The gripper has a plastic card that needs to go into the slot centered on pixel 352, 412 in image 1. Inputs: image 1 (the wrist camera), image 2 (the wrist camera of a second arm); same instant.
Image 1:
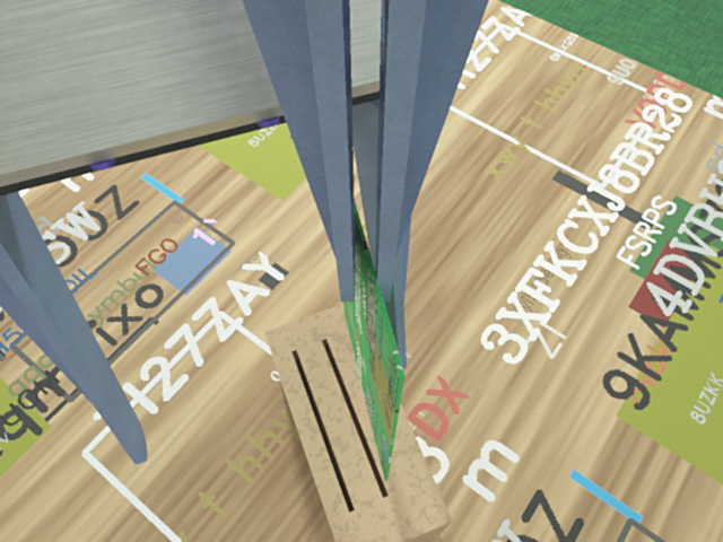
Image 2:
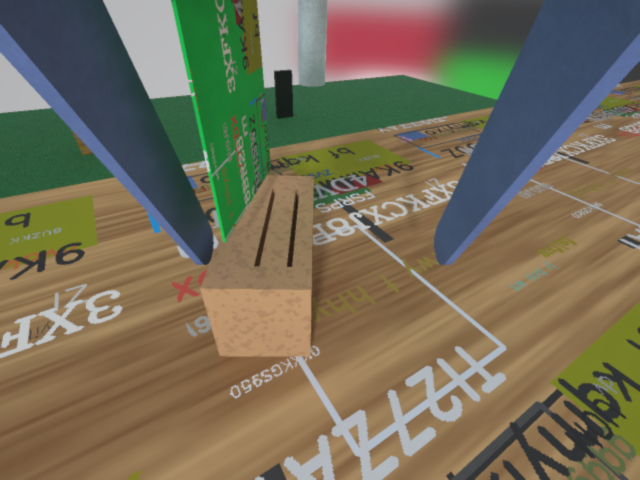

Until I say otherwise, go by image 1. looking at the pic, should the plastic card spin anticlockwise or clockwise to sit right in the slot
anticlockwise

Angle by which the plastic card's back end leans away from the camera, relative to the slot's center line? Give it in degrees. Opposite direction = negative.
0

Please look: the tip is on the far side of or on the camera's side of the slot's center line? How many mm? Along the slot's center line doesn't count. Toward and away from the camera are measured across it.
3.1 mm to the far side

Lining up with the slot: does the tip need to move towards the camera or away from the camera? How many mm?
3.1 mm towards

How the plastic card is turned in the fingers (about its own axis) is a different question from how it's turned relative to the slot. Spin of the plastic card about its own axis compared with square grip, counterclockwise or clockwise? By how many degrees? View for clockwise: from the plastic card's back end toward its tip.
13° counterclockwise

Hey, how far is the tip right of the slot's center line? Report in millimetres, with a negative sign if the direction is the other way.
4.1

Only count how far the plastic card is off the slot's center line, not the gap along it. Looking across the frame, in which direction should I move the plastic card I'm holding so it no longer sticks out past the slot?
To the left.

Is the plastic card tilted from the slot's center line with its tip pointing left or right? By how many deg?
0°
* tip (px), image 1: x=364, y=392
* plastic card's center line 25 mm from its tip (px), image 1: x=364, y=362
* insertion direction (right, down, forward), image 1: [0.01, 0.51, 0.86]
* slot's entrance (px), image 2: x=267, y=220
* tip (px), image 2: x=251, y=199
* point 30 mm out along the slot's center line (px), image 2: x=260, y=147
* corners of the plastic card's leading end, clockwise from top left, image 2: x=268, y=170, x=270, y=170, x=227, y=240, x=224, y=239
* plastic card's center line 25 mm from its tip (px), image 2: x=242, y=132
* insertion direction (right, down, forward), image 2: [-0.03, 0.79, 0.62]
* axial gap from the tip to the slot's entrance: 10.5 mm
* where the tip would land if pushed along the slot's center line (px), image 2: x=254, y=222
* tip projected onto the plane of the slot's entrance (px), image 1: x=364, y=402
